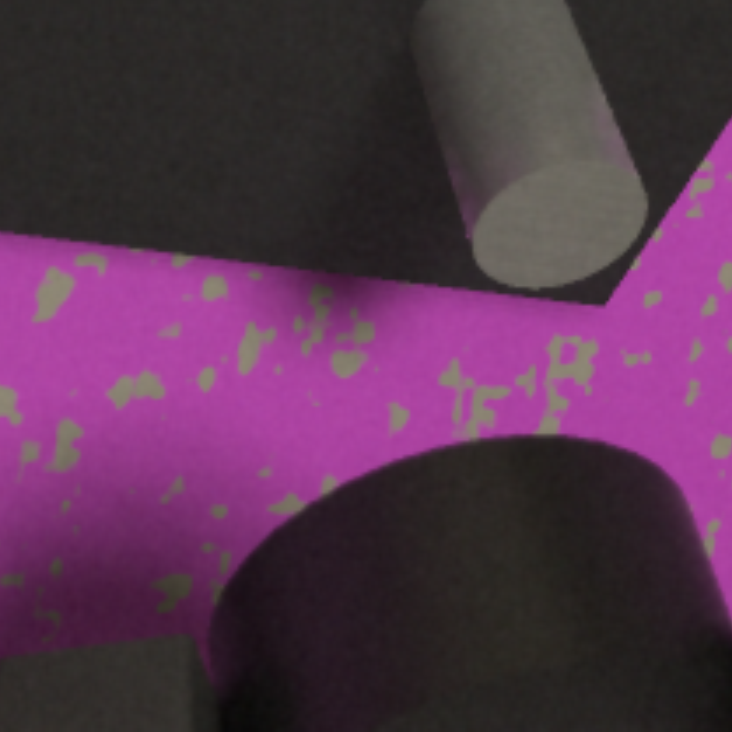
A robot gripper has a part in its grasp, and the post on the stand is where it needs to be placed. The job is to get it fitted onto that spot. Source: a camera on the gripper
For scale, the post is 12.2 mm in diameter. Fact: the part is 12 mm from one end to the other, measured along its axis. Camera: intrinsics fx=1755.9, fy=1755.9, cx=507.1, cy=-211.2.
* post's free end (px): (560, 226)
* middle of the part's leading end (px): (456, 589)
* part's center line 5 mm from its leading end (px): (478, 678)
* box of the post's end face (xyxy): [472, 160, 646, 288]
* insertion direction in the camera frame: [-0.25, -0.56, 0.79]
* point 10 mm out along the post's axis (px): (604, 346)
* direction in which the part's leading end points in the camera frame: [-0.25, -0.56, 0.79]
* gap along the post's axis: 24.5 mm
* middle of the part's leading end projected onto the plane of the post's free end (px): (370, 242)
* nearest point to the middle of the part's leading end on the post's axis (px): (680, 556)

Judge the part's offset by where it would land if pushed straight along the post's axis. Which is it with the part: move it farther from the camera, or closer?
Move it farther from the camera, 4.4 mm.

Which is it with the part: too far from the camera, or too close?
Too close to the camera, 4.4 mm.

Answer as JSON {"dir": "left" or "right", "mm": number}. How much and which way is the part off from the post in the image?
{"dir": "left", "mm": 12.3}

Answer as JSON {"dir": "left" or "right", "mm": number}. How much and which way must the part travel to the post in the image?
{"dir": "right", "mm": 12.3}
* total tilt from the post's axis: 0 deg
